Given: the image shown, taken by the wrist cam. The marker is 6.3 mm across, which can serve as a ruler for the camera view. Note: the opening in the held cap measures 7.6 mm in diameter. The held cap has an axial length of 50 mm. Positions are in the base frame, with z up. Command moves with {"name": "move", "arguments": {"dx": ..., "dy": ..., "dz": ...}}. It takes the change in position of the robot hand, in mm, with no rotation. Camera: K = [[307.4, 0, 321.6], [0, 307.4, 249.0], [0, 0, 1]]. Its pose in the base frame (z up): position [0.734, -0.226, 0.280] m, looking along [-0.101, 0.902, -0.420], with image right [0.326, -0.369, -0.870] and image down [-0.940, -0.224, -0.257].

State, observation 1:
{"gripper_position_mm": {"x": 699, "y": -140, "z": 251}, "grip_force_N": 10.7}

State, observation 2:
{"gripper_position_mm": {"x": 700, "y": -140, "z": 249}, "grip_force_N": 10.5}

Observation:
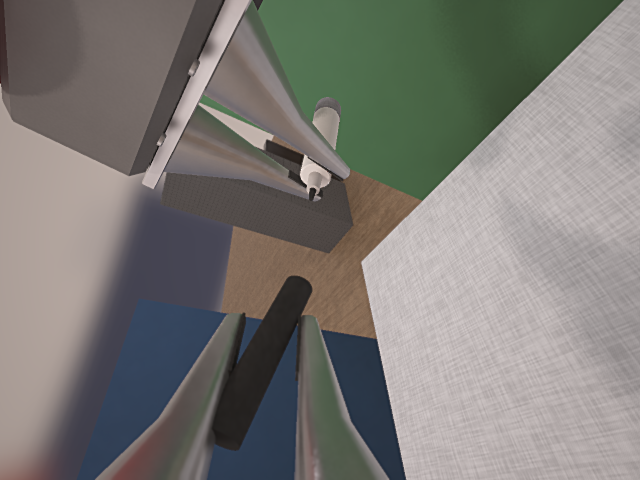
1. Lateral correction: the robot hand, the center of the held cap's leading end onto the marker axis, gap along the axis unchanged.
{"name": "move", "arguments": {"dx": 0, "dy": 1, "dz": 1}}

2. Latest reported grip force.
10.5 N

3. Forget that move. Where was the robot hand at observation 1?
{"x": 699, "y": -140, "z": 251}
